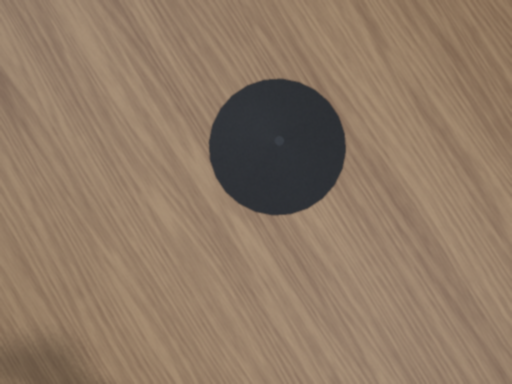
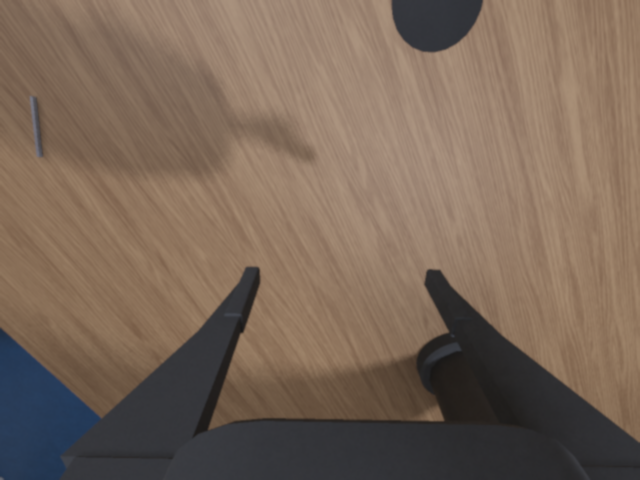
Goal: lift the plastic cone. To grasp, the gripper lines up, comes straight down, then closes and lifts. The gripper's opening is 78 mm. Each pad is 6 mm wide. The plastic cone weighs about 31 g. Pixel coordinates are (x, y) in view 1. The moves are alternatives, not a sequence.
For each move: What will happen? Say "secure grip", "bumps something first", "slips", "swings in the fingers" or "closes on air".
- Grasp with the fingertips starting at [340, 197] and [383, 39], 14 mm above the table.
closes on air
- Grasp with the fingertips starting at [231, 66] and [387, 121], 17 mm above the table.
closes on air
